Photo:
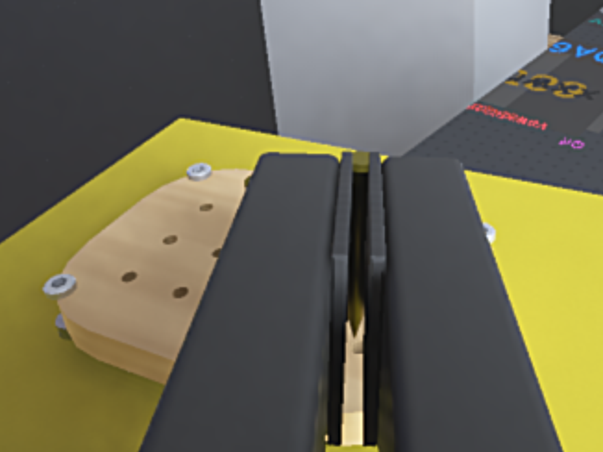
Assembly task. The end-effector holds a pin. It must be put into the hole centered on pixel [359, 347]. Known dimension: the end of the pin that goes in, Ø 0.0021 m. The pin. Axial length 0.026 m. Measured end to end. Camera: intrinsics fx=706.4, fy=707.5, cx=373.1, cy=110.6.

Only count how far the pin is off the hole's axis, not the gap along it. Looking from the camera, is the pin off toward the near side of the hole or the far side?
Near side
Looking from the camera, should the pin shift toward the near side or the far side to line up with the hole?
Far side
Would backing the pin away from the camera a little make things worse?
No
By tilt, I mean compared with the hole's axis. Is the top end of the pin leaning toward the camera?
No
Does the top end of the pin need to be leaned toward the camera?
Yes
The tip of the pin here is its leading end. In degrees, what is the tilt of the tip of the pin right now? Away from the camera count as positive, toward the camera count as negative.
-9.5°
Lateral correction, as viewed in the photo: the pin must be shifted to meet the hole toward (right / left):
Right
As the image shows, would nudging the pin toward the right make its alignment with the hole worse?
No
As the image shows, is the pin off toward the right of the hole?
No
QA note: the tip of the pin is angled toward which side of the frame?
Left
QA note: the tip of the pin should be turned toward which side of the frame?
Right
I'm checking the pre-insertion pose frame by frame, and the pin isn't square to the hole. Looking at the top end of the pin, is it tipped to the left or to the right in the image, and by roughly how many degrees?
To the right, about 6.2°
